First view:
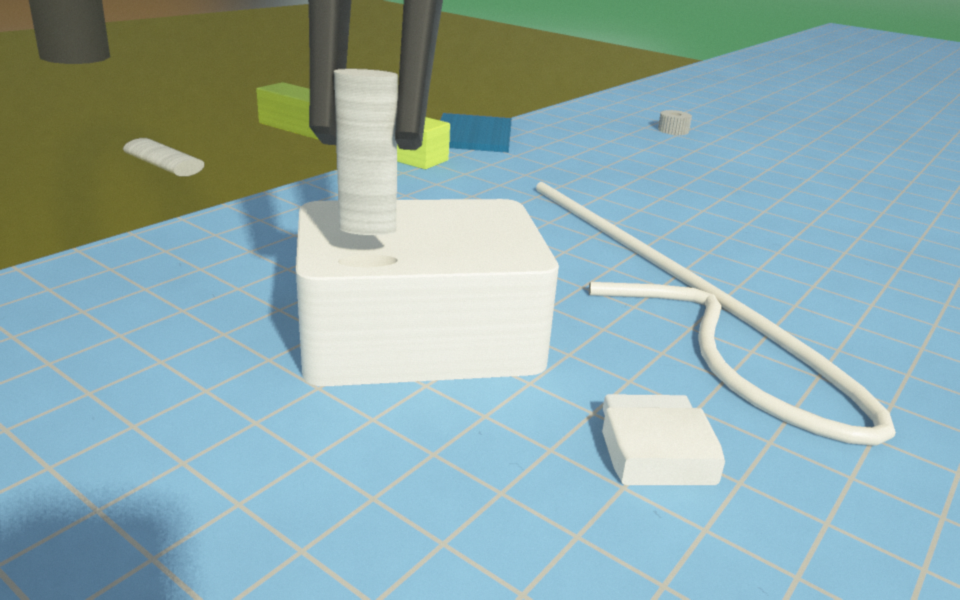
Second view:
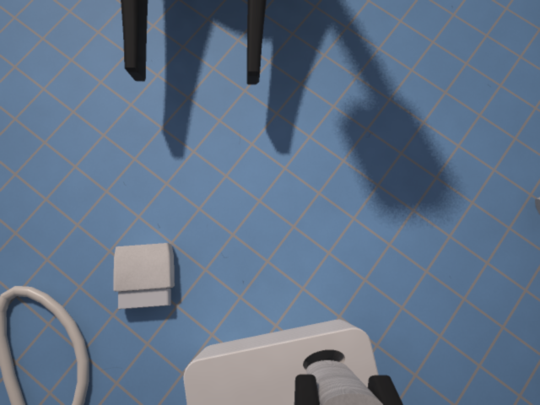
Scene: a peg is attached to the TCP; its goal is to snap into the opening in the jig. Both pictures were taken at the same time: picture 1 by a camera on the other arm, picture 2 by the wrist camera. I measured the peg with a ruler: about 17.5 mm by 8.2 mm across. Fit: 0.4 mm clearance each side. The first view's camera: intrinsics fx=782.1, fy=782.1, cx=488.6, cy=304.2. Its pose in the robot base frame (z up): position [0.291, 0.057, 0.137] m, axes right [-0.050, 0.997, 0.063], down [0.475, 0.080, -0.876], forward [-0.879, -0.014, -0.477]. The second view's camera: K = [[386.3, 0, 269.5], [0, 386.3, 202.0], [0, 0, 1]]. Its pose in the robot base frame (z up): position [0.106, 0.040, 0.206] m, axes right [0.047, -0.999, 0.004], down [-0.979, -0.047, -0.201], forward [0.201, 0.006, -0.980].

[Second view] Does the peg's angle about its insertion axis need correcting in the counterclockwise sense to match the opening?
Yes.
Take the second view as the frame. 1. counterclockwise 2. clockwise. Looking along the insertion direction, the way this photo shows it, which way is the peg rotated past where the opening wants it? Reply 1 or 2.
2
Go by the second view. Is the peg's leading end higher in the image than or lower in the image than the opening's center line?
Lower
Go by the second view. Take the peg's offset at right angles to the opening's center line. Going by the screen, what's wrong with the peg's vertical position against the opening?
It's low
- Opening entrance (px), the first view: (368, 260)
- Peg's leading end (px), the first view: (367, 229)
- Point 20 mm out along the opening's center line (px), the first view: (367, 199)
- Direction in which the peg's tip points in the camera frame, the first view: [-0.06, 0.88, 0.48]
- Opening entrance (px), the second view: (324, 361)
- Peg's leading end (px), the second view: (328, 371)
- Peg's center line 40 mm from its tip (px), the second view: (348, 401)
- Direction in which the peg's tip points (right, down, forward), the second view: [-0.01, 0.20, 0.98]
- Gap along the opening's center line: 9.7 mm
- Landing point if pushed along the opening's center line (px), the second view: (324, 366)
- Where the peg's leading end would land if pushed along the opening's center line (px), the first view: (368, 258)
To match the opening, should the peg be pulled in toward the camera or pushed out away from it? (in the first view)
Pulled in
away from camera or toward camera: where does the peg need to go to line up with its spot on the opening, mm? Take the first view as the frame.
toward camera, 1.9 mm
